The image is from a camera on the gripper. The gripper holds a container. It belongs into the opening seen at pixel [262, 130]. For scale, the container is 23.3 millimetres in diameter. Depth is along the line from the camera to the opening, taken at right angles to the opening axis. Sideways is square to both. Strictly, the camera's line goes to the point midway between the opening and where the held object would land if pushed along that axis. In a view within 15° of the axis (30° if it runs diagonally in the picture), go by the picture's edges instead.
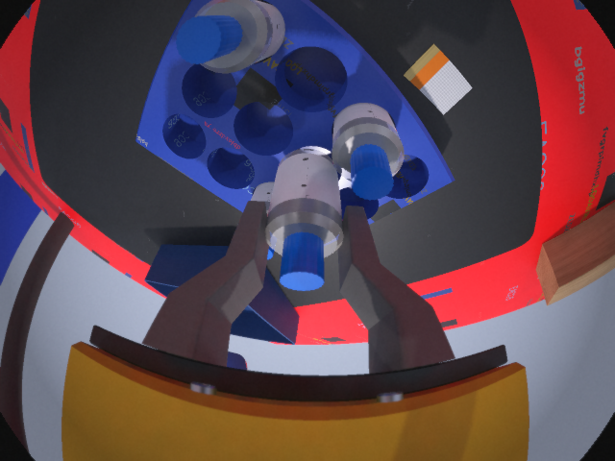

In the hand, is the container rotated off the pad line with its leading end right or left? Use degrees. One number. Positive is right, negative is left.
0.0
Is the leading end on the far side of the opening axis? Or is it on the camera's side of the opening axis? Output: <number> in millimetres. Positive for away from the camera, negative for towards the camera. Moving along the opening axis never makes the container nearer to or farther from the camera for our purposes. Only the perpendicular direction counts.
6.1
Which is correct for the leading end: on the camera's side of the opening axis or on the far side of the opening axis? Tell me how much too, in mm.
far side, 6.1 mm
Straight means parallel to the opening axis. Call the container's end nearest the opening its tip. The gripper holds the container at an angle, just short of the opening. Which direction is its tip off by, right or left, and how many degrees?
Left, 5.1 degrees
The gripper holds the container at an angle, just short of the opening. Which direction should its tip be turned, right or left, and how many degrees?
Right, 5.1 degrees
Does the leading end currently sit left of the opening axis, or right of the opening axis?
right
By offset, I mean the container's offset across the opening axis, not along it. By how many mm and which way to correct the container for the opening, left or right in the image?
22.7 mm left
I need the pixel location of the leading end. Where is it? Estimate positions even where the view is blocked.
[307, 170]
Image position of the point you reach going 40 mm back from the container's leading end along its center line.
[302, 258]
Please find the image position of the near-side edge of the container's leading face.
[317, 152]
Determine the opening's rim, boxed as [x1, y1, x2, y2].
[233, 101, 293, 155]
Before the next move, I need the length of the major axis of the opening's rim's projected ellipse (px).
61 px
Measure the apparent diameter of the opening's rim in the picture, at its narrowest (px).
52 px
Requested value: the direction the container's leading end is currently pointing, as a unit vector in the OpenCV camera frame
[0.03, -0.78, 0.62]
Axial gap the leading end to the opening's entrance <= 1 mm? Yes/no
no
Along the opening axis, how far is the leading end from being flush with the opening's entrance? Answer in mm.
7.1 mm
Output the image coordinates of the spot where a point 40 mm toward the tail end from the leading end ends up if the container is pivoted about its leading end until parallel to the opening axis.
[289, 257]
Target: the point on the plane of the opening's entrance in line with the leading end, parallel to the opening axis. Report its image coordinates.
[309, 161]
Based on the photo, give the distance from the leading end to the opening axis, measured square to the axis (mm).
23.5 mm
